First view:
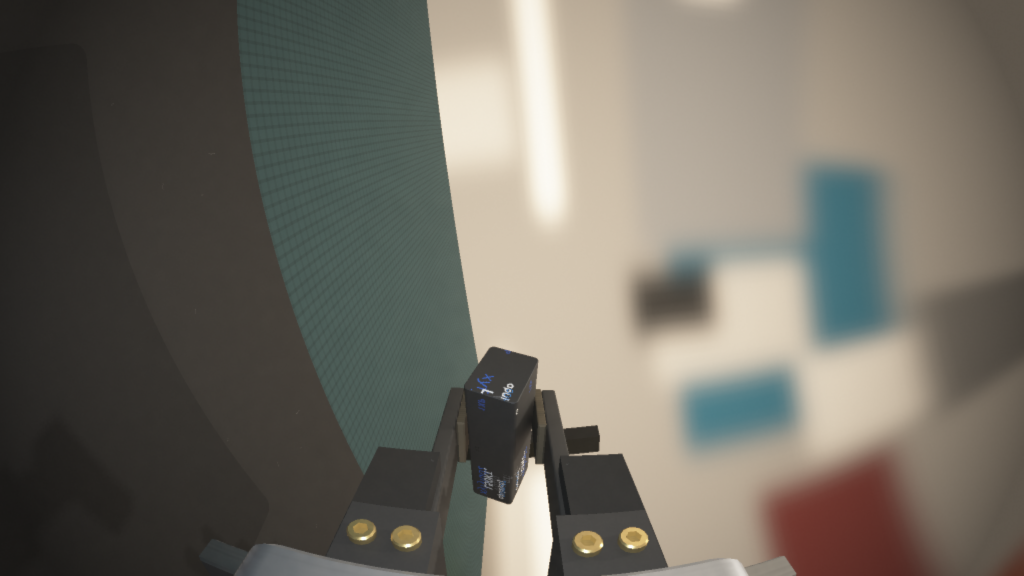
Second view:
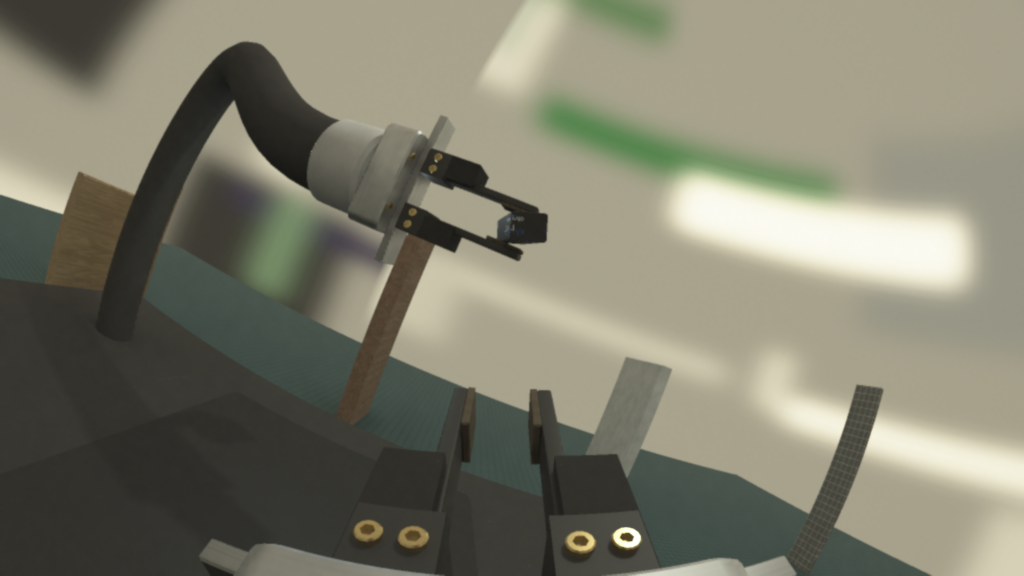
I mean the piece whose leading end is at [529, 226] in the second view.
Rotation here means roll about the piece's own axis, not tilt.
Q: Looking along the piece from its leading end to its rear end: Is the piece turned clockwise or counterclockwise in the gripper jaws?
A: Counterclockwise
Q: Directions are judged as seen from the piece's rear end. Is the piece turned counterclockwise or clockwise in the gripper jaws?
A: Clockwise
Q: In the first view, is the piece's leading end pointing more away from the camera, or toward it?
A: Away
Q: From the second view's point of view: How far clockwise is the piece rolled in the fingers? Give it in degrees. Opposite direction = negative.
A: -21
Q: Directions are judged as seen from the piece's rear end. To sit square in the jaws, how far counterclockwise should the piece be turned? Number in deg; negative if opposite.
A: 21
